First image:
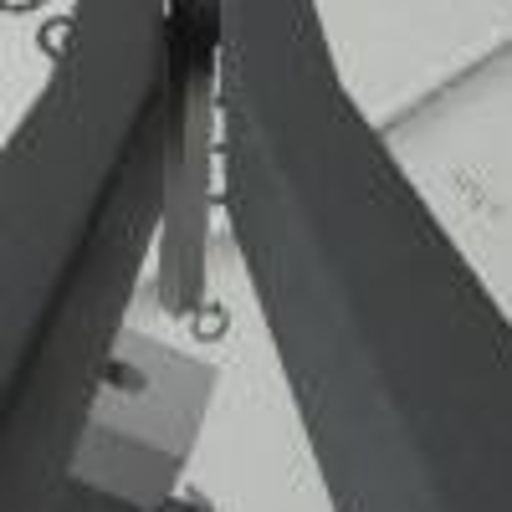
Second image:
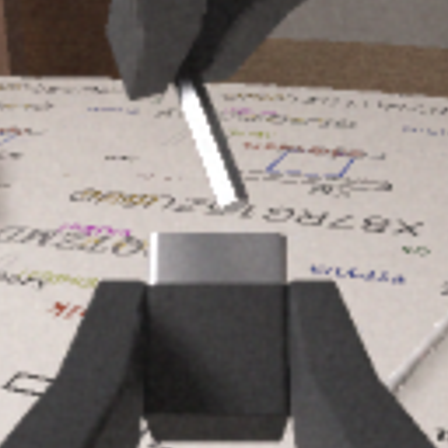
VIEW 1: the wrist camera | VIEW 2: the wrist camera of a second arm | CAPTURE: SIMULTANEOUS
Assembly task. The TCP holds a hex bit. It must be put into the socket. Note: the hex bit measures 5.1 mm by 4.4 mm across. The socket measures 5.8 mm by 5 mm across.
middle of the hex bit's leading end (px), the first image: (182, 305)
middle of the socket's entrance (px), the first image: (122, 374)
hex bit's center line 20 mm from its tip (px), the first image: (190, 115)
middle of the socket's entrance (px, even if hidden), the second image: (217, 260)
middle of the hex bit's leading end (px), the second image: (235, 207)
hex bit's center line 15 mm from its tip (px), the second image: (202, 121)
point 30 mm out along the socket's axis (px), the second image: (218, 82)
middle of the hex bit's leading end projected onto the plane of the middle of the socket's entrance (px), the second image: (235, 264)
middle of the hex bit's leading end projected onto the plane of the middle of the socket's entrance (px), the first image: (148, 377)
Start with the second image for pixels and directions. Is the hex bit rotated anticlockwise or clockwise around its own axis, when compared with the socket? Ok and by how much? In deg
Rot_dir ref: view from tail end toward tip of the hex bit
Can't tell exactly from this view: somewhere between 8° clockwise and 38° anticlockwise. A closer look or another angle would help.
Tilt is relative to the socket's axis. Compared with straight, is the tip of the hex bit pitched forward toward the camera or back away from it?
The tip is pitched back away from the camera.
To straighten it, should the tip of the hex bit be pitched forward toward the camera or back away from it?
The tip should be pitched forward toward the camera.
